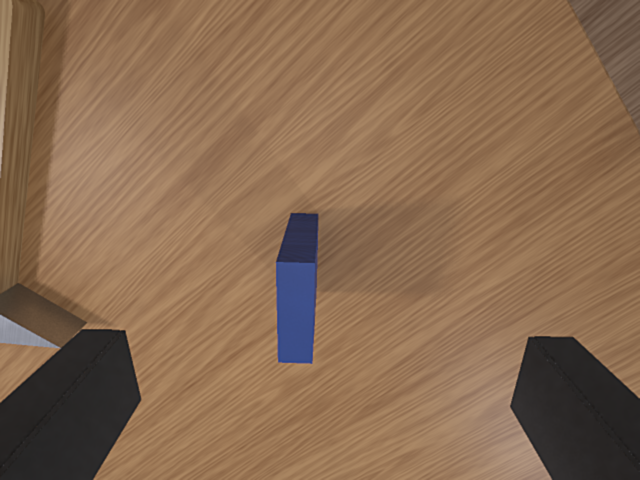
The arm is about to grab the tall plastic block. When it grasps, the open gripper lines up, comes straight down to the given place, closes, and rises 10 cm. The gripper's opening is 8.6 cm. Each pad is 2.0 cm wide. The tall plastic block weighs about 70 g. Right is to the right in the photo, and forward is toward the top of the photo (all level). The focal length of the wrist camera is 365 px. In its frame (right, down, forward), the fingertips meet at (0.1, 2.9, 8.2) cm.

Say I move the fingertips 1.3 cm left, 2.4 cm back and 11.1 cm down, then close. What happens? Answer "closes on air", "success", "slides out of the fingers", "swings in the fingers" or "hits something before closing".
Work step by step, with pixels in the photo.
Open fingertips: (221, 256) and (382, 258)
Their height above the table: 5.0 cm
Way in: clear.
The fingers overlap it by 2.4 cm from their tips.
Width at the pads: 1.8 cm
Once gripped, the pads press on it head-on.
Weight: about 70 g
Center of mass: (300, 279), 2.2 cm horizontally from the middle of where it's gripped
The pads can hold that.
Answer: success

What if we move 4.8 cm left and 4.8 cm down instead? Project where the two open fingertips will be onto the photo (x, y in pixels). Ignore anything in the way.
(67, 269) and (312, 272)

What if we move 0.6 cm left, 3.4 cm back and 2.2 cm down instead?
(171, 402) and (443, 408)

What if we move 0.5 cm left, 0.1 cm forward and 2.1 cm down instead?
(153, 310) and (463, 314)

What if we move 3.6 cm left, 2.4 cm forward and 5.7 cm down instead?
(99, 196) and (346, 198)
